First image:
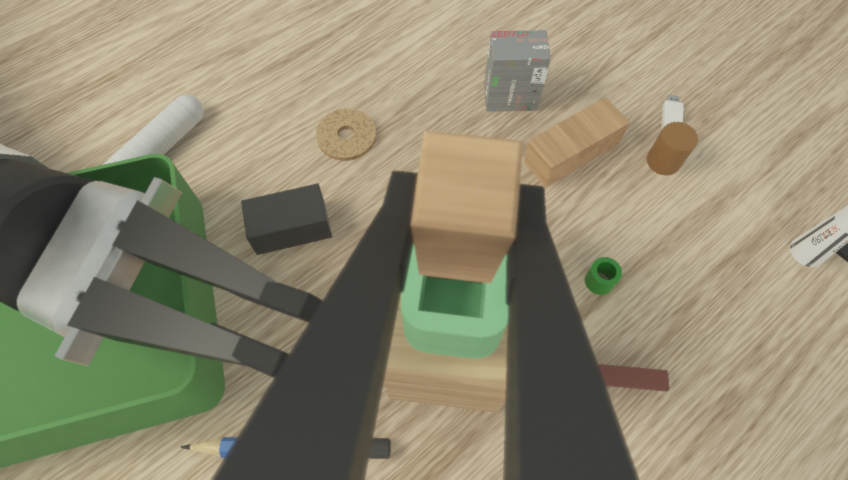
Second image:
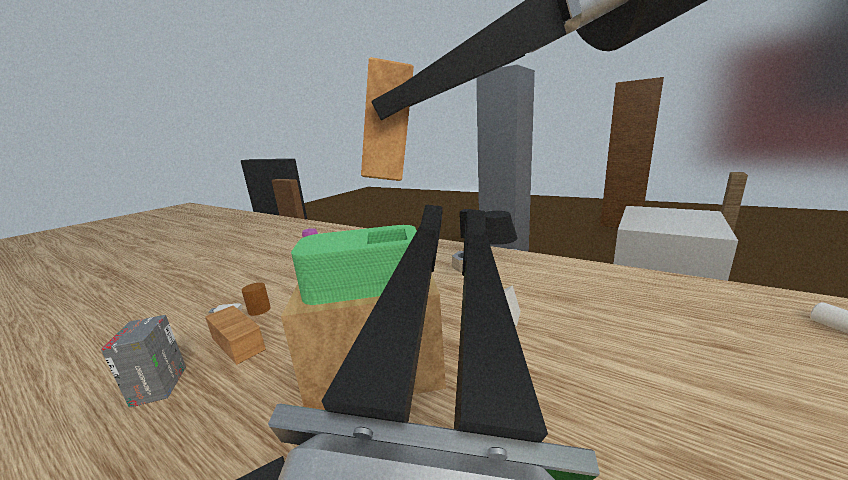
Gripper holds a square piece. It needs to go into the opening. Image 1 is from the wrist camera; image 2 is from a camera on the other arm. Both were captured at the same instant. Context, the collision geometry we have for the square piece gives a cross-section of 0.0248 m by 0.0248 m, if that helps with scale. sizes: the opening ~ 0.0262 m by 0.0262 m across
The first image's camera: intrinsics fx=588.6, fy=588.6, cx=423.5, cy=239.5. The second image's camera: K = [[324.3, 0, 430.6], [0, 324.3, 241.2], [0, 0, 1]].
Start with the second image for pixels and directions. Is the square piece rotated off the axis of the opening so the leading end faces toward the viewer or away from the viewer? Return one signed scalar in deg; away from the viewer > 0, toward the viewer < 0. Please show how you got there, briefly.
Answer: If it were straight, the square piece would be seen about 83° from end-on
It's seen about 83° from end-on
Its top leans 83 - 83 = 0°
Answer: 0
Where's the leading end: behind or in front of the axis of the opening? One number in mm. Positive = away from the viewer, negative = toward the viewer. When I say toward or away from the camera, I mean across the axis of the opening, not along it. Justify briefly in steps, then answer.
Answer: The second image: leading end at (381, 176), opening at (386, 235)
The first image: leading end at (458, 244), opening at (453, 284)
Let g be the gap along the axis, d the offset away from the second image's camera, and s the offset to the right in the second image
s ≈ 0.9 mm
In the second image it looks 37.9 mm out along the axis: 0.95 g + 0.3 d = 37.9
In the first image it looks 0.1 mm across the axis (right is positive): 1.0 d = 0.1
Solving: g = 39.9 mm, d = 0.1 mm
Answer: +0.1
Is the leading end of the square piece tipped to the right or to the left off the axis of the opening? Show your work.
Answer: Leading end at (381, 176)
50 mm back along its center line: (388, 92)
If it were straight, that would be at (371, 91)
The difference has a component of 16.9 px to the right
At about 1.7 px/mm, that's 16.9 / 1.7 = 9.9 mm
Its top leans asin(9.9 / 50) = 11° that way, so its leading end points to the left
Answer: Left
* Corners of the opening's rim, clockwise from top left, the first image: (426, 251), (488, 258), (483, 318), (417, 310)
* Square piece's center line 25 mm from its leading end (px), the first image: (461, 225)
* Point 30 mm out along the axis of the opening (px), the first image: (457, 254)
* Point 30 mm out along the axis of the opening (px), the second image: (381, 192)
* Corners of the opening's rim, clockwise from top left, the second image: (367, 232), (404, 228), (407, 239), (367, 244)
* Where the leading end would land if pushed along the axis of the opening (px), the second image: (388, 235)
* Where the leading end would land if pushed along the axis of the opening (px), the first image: (453, 286)
